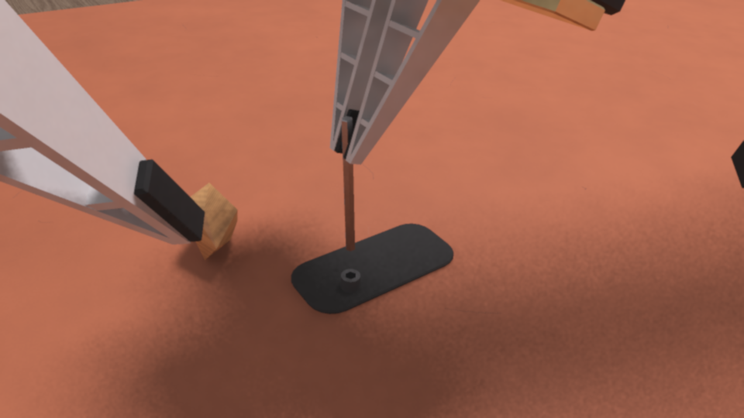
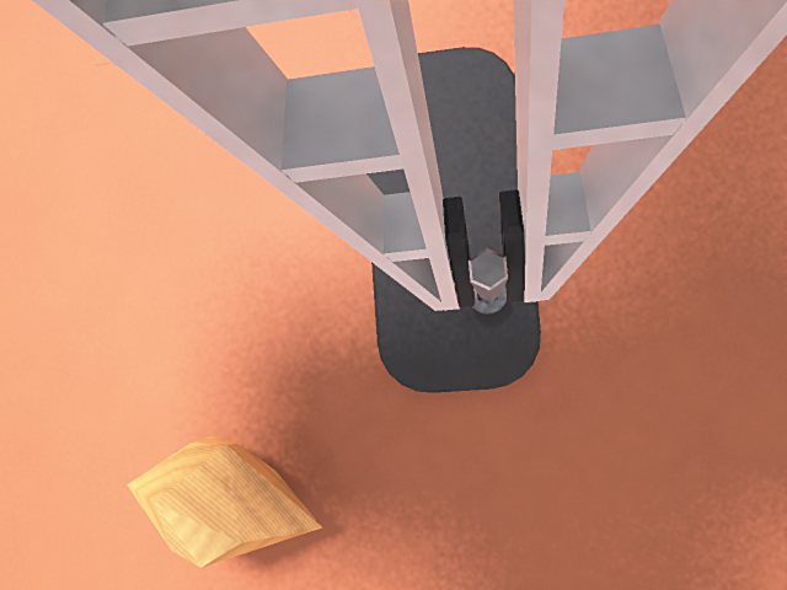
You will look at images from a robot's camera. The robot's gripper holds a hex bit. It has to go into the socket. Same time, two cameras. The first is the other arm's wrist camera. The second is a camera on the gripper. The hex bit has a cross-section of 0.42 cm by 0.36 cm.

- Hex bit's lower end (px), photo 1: [350, 248]
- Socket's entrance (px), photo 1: [350, 275]
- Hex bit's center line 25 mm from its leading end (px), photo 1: [349, 197]
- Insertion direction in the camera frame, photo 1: [-0.04, 0.82, 0.57]
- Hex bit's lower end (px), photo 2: [489, 290]
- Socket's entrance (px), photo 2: [487, 293]
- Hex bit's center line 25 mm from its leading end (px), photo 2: [489, 284]
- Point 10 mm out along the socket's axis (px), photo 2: [486, 288]
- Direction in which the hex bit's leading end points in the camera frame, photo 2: [0.14, 0.03, 0.99]
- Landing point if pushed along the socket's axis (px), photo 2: [490, 296]
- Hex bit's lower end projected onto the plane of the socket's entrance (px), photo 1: [349, 276]
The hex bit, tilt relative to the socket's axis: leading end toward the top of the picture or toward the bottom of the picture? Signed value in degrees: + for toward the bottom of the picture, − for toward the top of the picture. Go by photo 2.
-3
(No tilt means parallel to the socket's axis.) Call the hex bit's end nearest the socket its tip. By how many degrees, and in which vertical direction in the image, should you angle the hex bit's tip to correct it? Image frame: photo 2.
3° down
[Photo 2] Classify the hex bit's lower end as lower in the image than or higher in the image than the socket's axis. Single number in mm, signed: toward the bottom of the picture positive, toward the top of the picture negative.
+0.7
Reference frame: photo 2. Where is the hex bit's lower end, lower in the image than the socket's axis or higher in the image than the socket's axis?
Lower
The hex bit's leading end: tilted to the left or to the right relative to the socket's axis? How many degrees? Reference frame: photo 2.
0°
